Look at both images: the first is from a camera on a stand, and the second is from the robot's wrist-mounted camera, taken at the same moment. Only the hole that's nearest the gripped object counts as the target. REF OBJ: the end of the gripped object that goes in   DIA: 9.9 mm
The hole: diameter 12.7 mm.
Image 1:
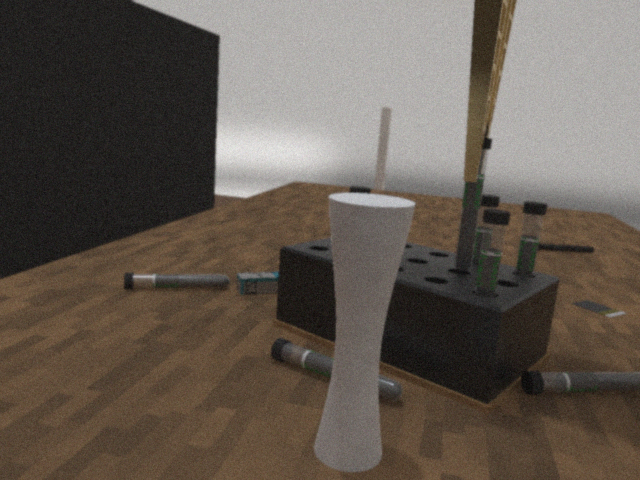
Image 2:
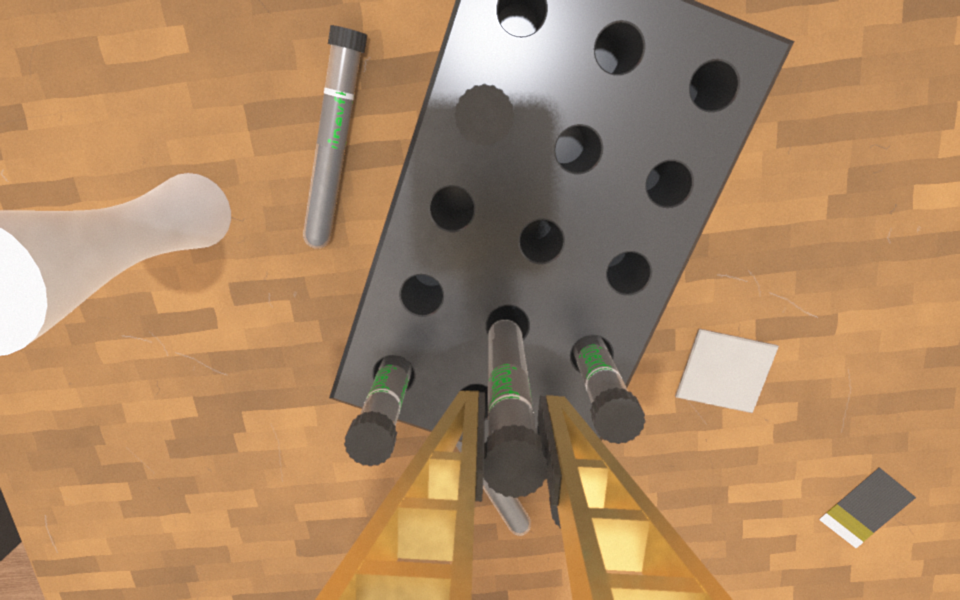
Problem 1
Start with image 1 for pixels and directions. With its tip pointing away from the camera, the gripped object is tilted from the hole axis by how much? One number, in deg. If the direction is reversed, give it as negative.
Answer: -0.1

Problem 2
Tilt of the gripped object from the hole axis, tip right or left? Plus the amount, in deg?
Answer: 0.0°

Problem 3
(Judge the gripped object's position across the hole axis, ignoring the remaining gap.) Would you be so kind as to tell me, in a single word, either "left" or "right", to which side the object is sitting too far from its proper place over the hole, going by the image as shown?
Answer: right

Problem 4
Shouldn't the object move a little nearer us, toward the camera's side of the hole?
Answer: No

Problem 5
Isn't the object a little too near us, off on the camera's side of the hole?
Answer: Yes
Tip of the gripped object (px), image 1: (461, 272)
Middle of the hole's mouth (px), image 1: (459, 271)
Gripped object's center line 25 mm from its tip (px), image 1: (467, 229)
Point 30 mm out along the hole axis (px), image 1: (466, 220)
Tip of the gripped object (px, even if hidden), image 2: (504, 330)
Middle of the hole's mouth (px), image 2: (507, 325)
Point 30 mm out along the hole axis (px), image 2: (511, 364)
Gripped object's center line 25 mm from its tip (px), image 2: (507, 362)
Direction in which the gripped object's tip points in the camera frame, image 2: [0.02, -0.31, 0.95]
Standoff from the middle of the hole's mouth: 0.2 mm
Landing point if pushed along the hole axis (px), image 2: (504, 330)
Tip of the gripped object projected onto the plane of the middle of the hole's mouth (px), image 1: (461, 272)
